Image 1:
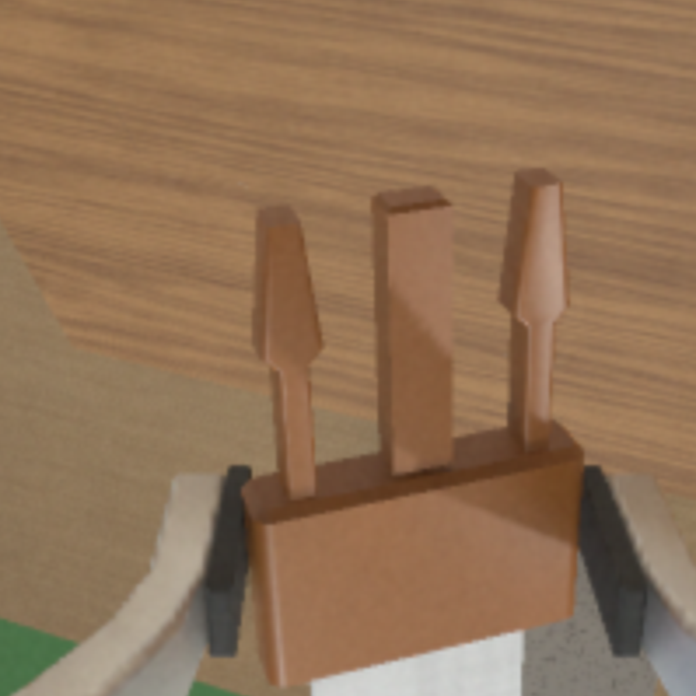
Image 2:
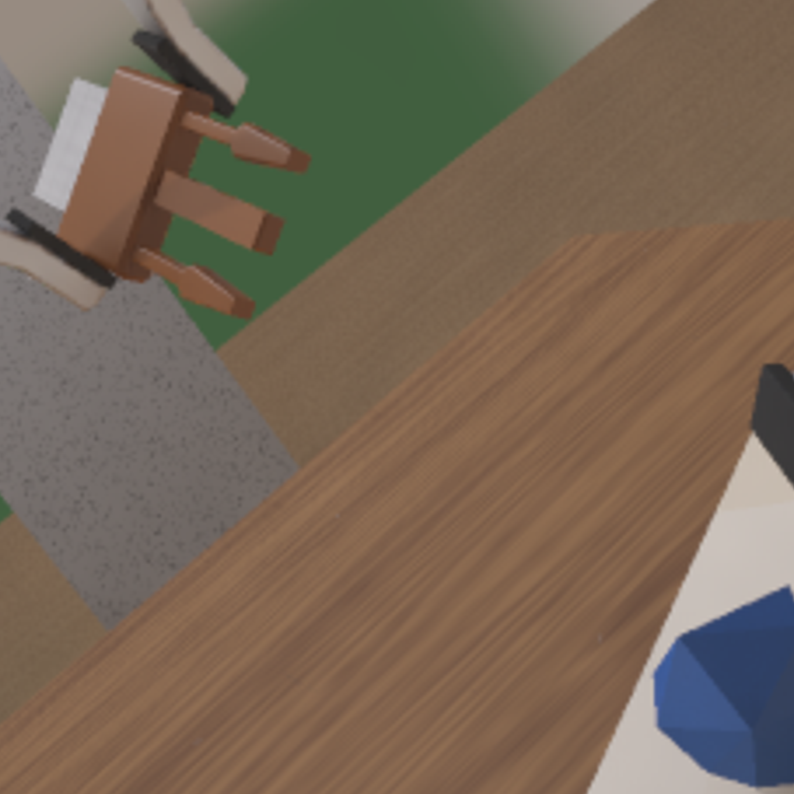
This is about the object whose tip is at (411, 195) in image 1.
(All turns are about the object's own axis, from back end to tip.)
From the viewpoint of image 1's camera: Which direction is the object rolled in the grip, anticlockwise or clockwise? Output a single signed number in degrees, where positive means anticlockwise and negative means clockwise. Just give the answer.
+17

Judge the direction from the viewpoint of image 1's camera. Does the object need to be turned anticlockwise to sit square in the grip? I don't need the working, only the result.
No
